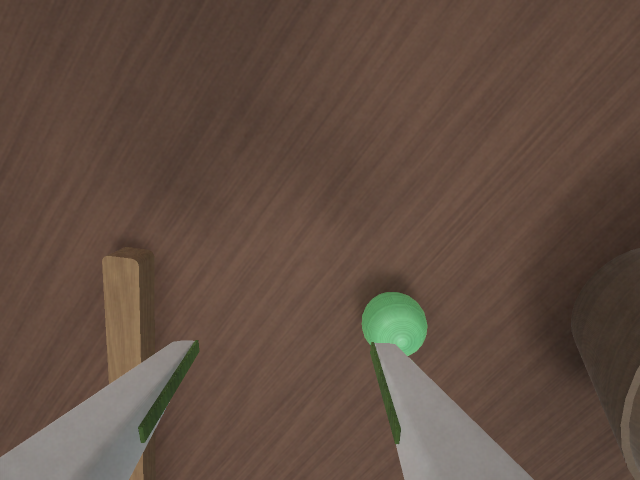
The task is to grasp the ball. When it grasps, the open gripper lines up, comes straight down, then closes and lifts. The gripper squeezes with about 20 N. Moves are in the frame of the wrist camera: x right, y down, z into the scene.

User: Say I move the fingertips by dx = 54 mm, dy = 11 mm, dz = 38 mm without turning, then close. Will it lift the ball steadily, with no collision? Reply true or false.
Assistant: false

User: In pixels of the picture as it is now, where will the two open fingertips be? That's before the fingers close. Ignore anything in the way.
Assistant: (340, 339) and (466, 341)

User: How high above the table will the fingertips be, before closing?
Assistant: 41 mm
